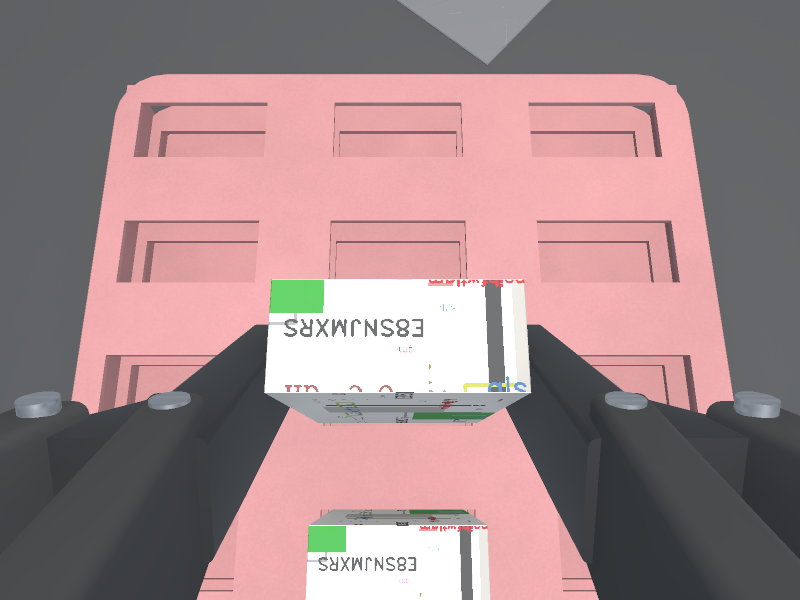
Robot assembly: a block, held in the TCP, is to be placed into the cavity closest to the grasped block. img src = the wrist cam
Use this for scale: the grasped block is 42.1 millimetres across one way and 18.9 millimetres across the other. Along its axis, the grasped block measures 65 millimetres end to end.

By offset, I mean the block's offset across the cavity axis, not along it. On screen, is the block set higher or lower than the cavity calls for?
lower
